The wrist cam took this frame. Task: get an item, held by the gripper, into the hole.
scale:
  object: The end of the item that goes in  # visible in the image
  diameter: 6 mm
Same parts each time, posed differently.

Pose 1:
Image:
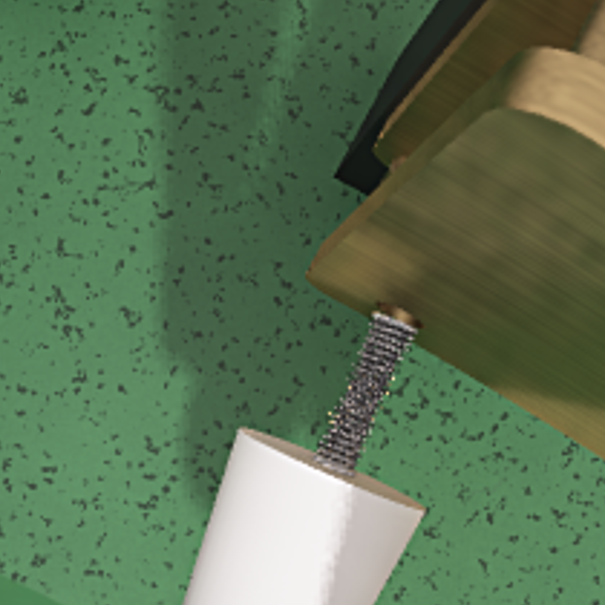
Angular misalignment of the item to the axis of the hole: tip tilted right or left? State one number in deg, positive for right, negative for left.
-4

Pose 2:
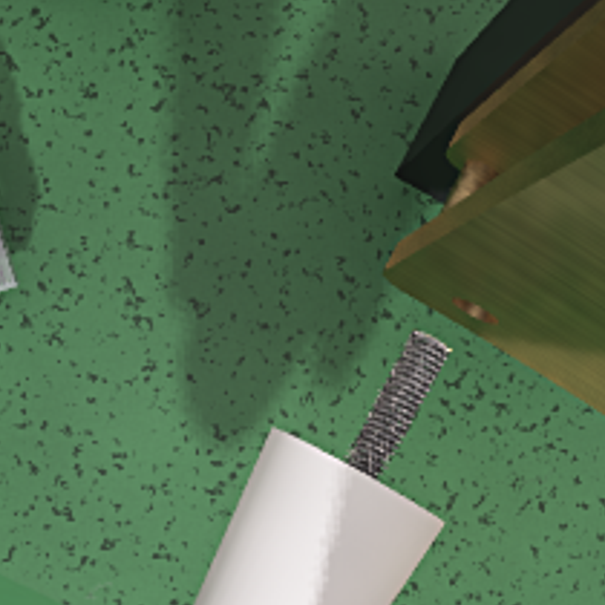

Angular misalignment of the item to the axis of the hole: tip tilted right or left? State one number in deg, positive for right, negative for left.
1

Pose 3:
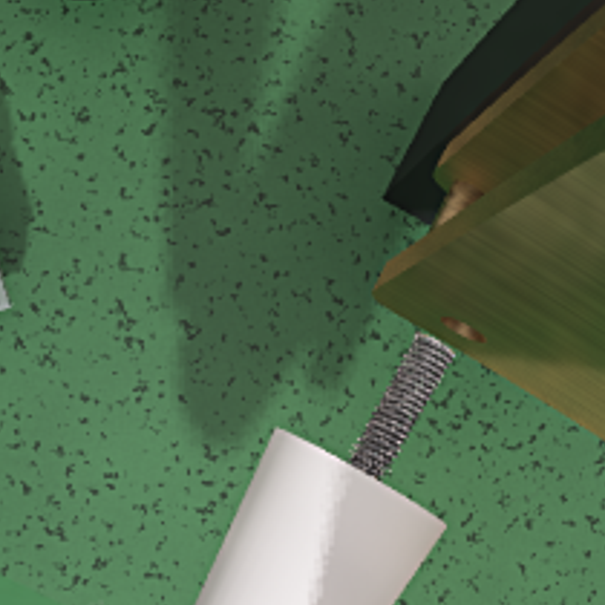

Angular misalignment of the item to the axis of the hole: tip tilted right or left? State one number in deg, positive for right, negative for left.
2

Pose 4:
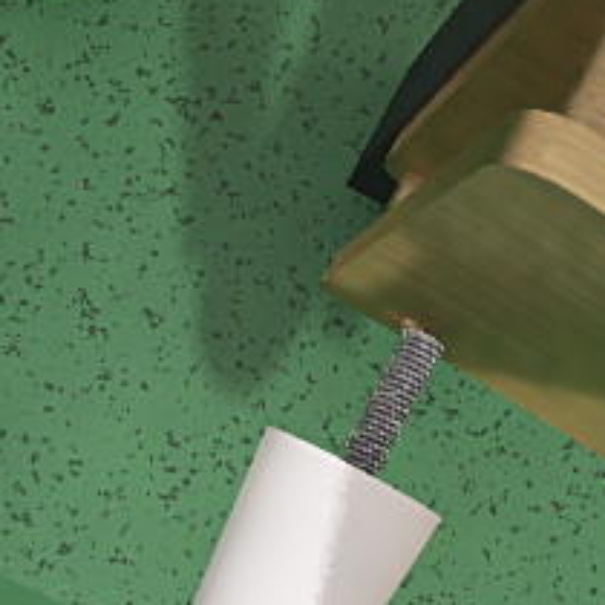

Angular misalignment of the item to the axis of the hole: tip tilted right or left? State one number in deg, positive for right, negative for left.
0

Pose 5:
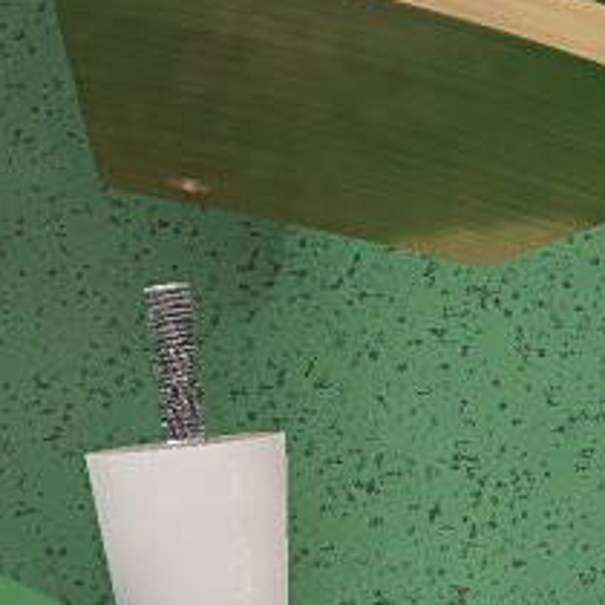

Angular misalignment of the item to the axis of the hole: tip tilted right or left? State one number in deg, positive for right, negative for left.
-17

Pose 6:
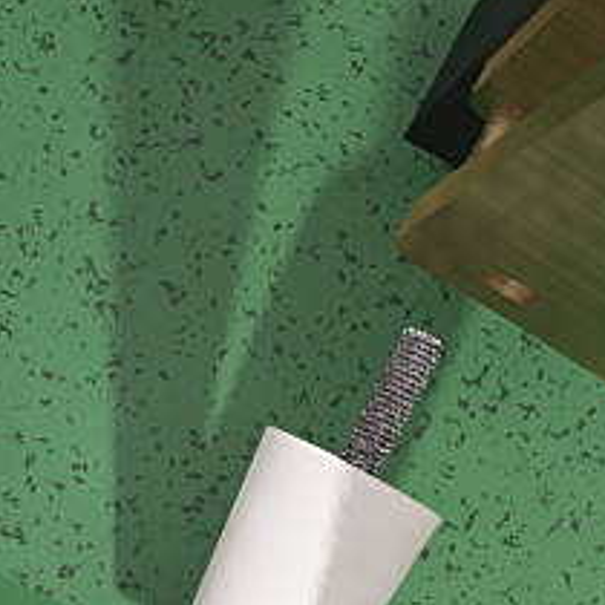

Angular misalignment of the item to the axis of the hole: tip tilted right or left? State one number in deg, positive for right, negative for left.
0

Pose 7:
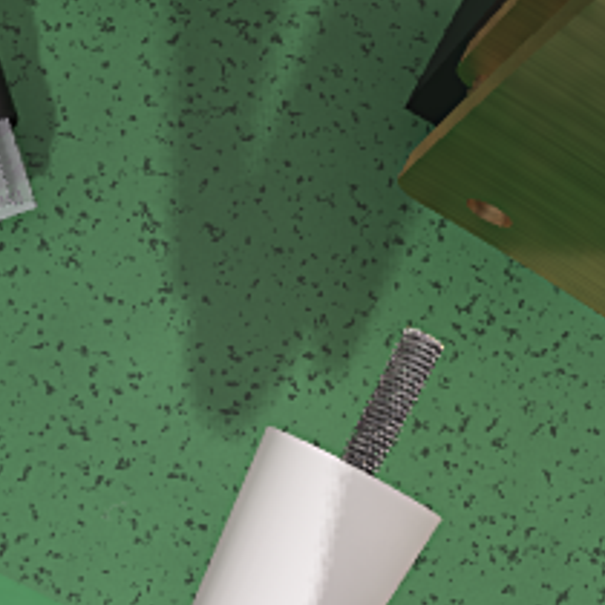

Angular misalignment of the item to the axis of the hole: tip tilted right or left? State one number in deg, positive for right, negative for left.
0

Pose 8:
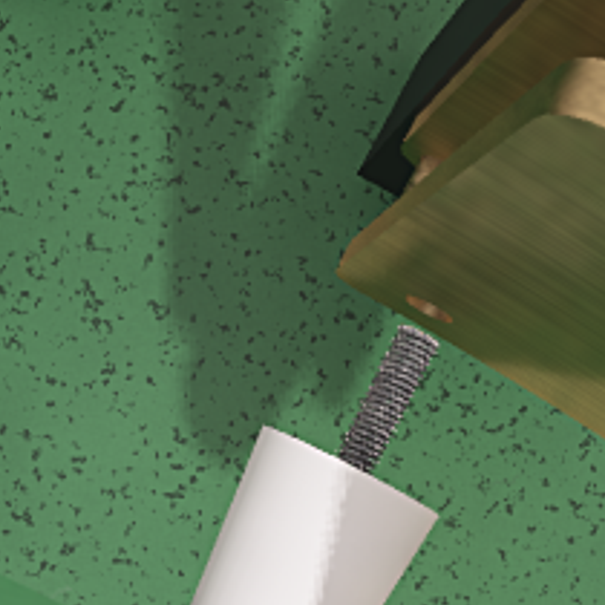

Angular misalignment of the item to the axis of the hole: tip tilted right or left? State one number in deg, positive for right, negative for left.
-1
